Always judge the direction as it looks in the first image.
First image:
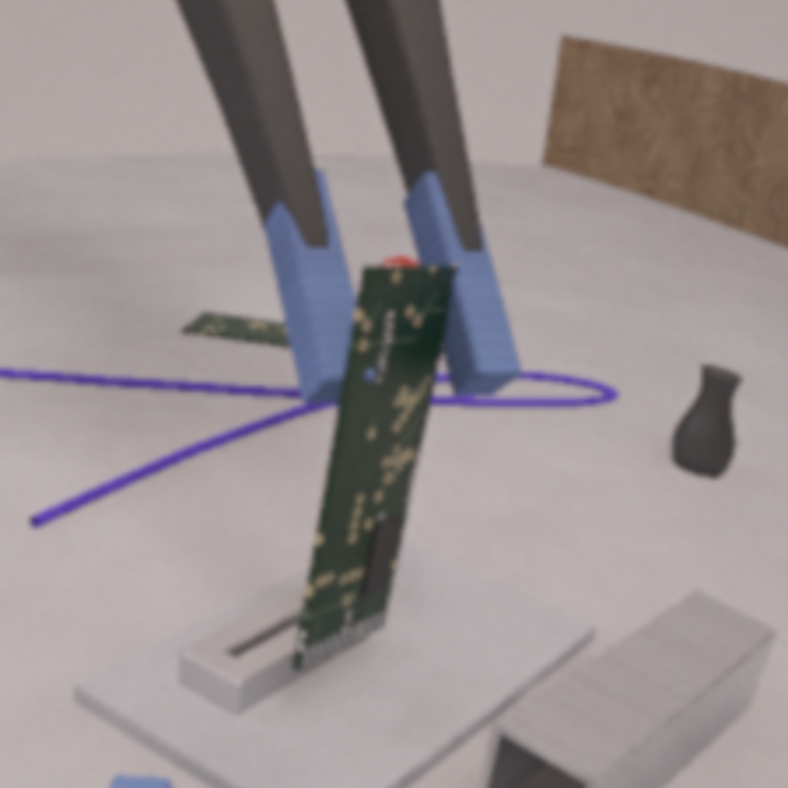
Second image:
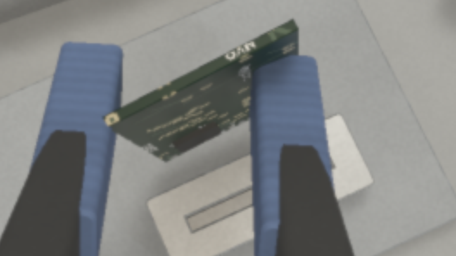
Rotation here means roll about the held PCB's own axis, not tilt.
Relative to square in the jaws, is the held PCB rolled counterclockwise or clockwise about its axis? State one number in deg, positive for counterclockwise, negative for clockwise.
30
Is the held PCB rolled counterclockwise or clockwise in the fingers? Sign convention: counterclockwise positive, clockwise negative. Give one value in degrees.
30
